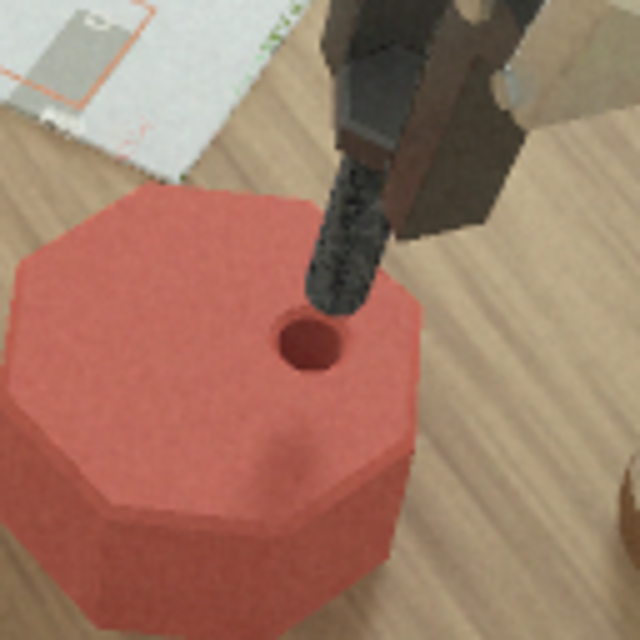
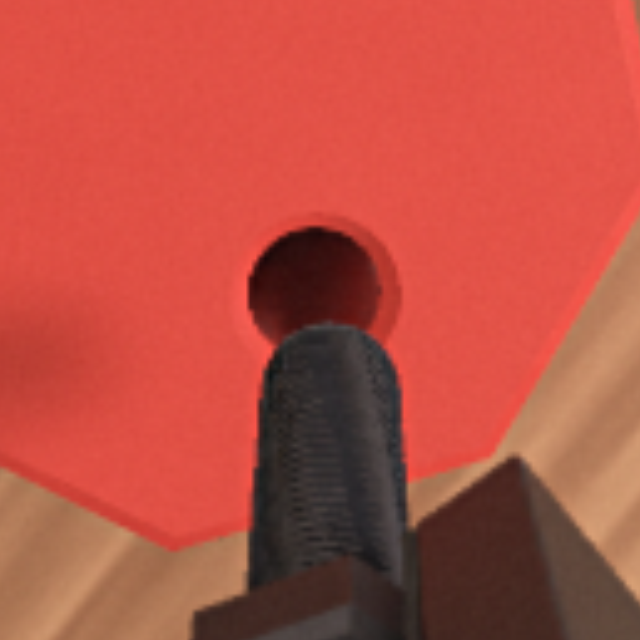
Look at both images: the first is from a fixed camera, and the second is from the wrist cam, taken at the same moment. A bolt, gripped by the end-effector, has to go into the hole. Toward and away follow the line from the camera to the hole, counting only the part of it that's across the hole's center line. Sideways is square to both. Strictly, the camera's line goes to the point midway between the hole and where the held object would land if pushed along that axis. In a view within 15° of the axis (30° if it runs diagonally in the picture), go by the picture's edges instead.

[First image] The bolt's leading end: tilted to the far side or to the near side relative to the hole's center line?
far side
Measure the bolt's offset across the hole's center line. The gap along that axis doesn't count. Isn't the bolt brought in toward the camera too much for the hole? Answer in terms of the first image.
Yes
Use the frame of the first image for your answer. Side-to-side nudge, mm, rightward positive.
-2.4 mm
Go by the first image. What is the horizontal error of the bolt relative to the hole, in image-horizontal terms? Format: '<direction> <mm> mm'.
right 2.4 mm
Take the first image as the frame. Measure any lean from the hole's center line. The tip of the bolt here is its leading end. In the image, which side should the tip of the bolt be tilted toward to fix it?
Right
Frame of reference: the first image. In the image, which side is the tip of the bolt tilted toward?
Left
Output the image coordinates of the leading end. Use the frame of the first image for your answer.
[335, 289]
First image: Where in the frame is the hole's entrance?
[310, 340]
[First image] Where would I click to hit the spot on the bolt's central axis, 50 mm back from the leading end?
[393, 114]
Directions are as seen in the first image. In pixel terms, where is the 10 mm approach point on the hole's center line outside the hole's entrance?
[317, 302]
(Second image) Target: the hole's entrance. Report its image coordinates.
[316, 297]
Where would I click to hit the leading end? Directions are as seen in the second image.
[330, 385]
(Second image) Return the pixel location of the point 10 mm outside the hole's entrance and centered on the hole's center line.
[331, 330]
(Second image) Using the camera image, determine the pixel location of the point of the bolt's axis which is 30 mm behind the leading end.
[329, 562]
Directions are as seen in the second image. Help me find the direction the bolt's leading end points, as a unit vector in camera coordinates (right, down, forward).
[-0.03, -0.48, 0.88]
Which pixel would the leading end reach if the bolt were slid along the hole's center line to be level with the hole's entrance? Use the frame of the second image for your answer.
[307, 330]
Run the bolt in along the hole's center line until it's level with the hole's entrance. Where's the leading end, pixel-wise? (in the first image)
[325, 348]
